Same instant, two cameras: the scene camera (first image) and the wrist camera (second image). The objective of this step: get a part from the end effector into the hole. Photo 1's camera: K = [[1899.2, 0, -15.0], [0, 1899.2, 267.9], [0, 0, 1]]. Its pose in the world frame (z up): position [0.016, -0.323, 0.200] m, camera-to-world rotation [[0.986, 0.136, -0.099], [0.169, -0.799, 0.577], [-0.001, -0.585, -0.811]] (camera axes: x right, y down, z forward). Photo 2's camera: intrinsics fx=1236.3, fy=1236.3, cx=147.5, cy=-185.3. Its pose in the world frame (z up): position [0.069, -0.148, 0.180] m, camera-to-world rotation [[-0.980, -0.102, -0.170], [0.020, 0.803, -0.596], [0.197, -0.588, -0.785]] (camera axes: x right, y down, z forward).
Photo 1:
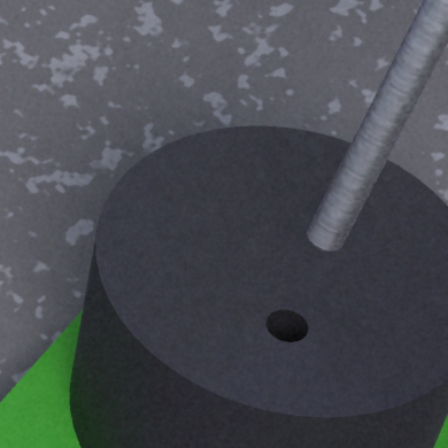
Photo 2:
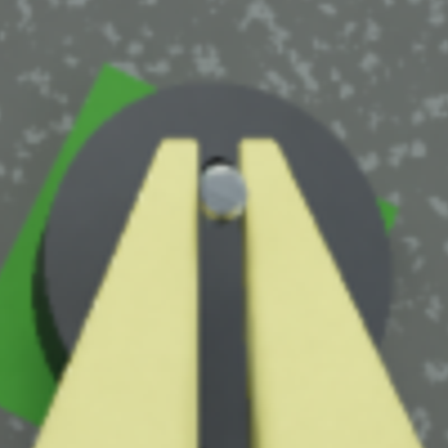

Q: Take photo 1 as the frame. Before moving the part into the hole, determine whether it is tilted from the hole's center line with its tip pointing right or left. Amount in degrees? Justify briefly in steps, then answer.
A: Tip at (322, 242)
30 mm back along its center line: (442, 8)
If it were straight, that would be at (388, 26)
The difference has a component of 47.3 px right
At about 10.57 px/mm, that's 47.3 / 10.57 = 4.5 mm
Its tail end leans asin(4.5 / 30) = 9° that way, so its tip points left
Final answer: Left, 9°
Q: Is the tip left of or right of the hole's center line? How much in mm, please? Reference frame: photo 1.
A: Right, 1.0 mm
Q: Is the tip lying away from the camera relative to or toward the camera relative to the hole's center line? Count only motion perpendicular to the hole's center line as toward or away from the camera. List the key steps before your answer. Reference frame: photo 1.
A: Photo 1: tip at (322, 242), hole at (287, 325)
Photo 2: tip at (215, 210), hole at (218, 175)
Let g be the gap along the axis, d the offset away from photo 1's camera, and s the offset to the right in photo 1
s ≈ 1.0 mm
In photo 1 it looks 9.6 mm out along the axis: 0.68 g + 0.73 d = 9.6
In photo 2 it looks -3.3 mm out along the axis: 0.3 g - 0.82 d - 0.49 s = -3.3
Solving: g = 7.5 mm, d = 6.2 mm
Final answer: Away
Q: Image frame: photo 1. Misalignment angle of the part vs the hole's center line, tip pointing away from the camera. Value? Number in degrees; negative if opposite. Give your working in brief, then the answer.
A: If it were straight, the part would be seen about 45° from end-on
It's seen about 58° from end-on
Its tail end leans 58 - 45 = 13° away from the camera, so its tip points toward the camera
Final answer: -13
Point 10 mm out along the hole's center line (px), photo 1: (305, 263)
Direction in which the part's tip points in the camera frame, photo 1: [-0.28, 0.75, 0.60]
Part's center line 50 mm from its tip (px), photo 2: (221, 195)
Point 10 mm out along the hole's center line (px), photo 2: (234, 155)
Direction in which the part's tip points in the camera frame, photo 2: [0.04, 0.33, 0.94]
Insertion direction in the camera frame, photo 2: [-0.14, 0.49, 0.86]
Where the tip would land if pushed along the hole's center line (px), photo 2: (204, 223)
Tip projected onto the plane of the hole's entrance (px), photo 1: (308, 288)
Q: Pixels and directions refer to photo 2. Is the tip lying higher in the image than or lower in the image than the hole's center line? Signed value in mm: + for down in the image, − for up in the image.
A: 5.9
